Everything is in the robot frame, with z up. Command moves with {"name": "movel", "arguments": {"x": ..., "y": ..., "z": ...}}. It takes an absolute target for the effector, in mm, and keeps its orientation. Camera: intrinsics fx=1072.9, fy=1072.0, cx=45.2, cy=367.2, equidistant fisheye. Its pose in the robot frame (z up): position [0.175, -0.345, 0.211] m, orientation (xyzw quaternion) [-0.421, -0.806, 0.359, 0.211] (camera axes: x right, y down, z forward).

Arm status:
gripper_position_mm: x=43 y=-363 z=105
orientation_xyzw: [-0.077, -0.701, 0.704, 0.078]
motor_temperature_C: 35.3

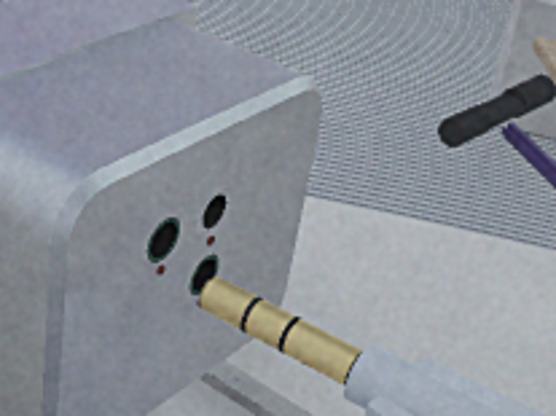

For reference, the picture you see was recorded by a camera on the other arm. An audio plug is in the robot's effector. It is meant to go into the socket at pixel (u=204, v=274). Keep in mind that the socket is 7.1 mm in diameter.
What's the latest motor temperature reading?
35.3 C

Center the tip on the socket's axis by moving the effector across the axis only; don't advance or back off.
{"name": "movel", "arguments": {"x": 26, "y": -359, "z": 93}}
